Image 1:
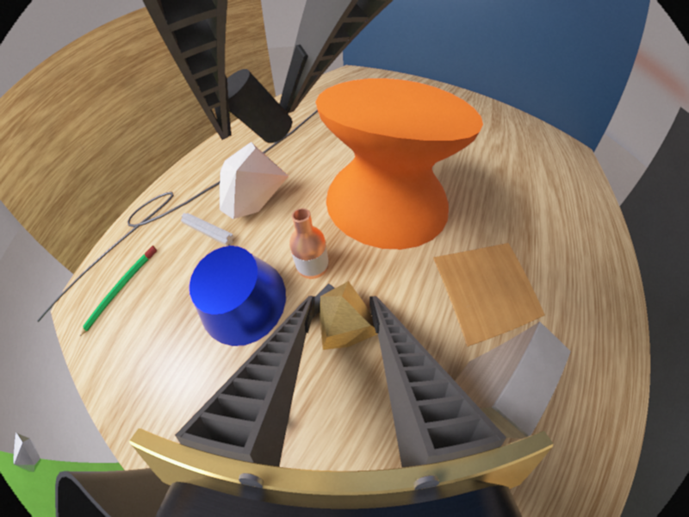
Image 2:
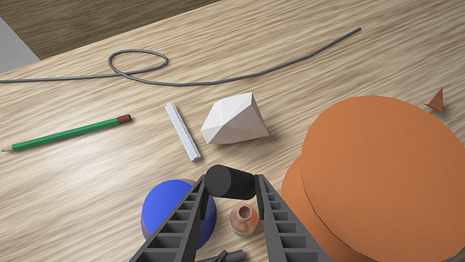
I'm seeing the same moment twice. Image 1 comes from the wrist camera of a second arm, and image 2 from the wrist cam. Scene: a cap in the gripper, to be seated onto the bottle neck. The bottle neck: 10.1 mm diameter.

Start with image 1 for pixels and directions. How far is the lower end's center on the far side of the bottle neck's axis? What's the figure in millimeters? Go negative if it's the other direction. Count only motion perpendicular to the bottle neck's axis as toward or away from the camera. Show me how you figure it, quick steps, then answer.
Lower end at (277, 128), bottle neck at (300, 214)
Gap along the axis ≈ 48.4 mm
Pushed straight on, it lands at (295, 209)
Its miss has a component of 6.1 px to the far side
Scale that way ≈ 1.31 px/mm
Offset = 6.1 / 1.31 = 4.7 mm
=> 4.7
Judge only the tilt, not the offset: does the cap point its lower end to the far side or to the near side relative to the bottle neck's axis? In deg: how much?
Far side, 19°
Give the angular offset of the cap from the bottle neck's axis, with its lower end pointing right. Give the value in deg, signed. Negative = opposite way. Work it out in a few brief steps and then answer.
Lower end at (277, 128)
20 mm back along its center line: (248, 100)
If it were straight, that would be at (268, 84)
The difference has a component of 22.5 px left
At about 2.76 px/mm, that's 22.5 / 2.76 = 8.2 mm
Its rear end leans asin(8.2 / 20) = 24° that way, so its lower end points right
=> 24
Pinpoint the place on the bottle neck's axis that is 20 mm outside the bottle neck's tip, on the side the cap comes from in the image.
(294, 185)
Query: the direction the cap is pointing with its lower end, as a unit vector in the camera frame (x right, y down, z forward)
[0.33, 0.14, 0.93]
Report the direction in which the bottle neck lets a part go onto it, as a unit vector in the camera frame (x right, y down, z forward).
[0.02, 0.55, 0.83]
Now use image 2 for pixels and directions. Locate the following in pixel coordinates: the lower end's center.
(246, 186)
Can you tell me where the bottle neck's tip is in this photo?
(244, 212)
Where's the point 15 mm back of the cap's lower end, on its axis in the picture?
(232, 183)
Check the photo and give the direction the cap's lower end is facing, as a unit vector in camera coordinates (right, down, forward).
[0.48, 0.25, 0.84]
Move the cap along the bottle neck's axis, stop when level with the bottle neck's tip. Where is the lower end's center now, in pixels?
(243, 204)
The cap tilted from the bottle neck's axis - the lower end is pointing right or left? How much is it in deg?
Right, 29°
